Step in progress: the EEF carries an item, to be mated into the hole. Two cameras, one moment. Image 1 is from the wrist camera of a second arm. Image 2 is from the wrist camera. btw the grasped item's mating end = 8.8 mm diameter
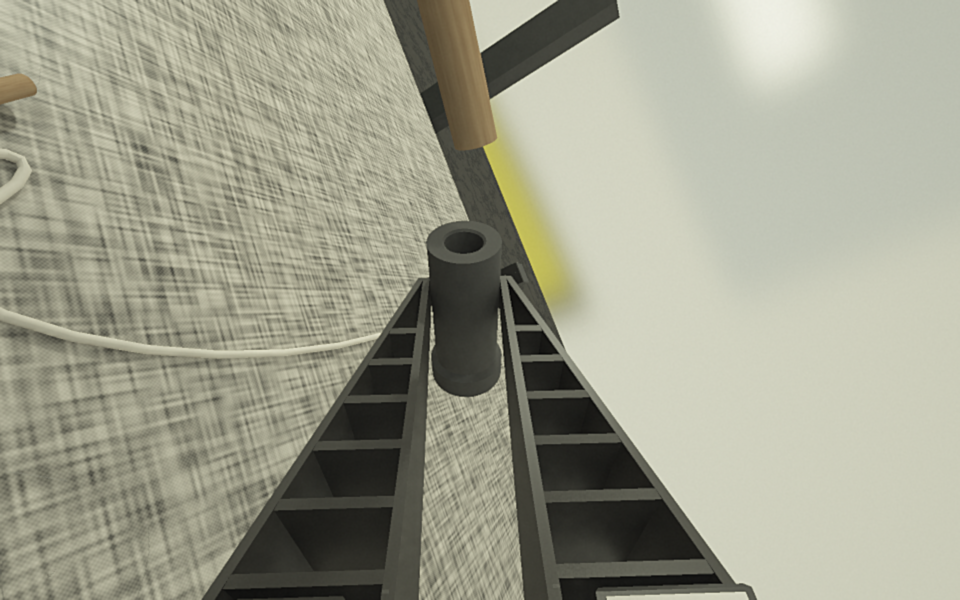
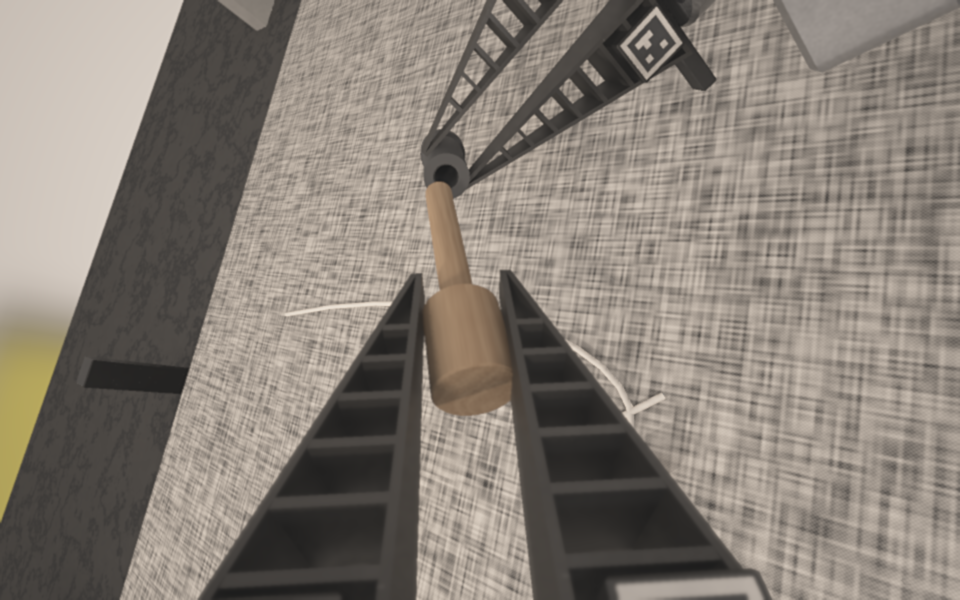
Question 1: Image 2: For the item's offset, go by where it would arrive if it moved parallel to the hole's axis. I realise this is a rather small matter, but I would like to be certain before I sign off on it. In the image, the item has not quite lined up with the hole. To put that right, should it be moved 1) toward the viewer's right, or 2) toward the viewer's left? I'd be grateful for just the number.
1
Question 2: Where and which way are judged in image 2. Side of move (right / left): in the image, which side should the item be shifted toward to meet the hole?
Right
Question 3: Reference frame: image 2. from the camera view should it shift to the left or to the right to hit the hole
to the right
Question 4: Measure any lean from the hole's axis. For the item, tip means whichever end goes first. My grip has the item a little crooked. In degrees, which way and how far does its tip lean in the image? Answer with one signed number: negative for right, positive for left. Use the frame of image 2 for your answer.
4°
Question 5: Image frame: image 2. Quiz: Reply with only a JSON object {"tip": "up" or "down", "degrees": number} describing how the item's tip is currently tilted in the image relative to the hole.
{"tip": "up", "degrees": 15}
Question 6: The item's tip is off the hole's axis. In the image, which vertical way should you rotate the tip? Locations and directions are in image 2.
Down
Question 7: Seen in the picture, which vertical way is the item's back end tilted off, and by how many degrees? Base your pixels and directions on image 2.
Down, 15°
